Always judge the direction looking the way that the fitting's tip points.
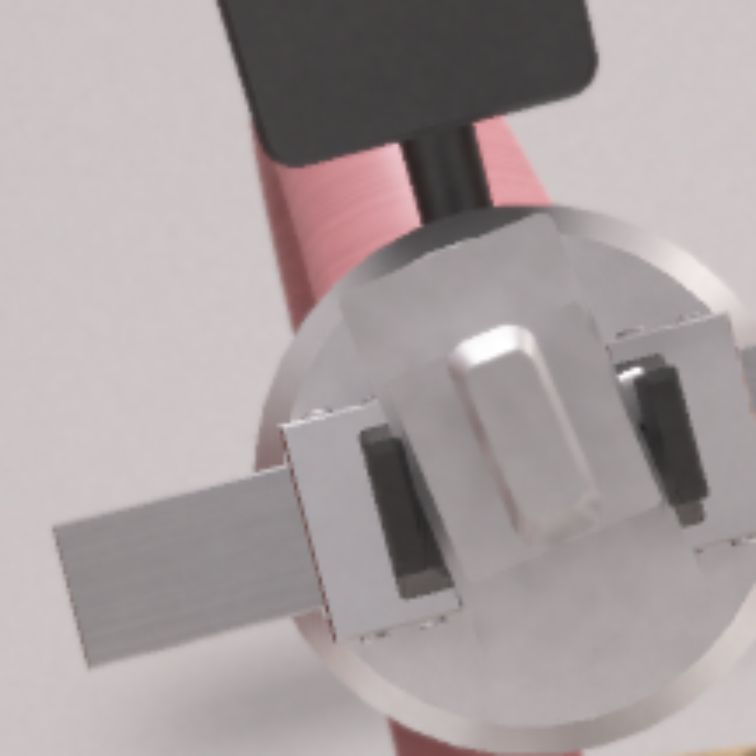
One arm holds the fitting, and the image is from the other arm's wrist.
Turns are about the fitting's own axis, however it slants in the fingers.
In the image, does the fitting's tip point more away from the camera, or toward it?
Toward

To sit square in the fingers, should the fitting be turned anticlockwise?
Yes
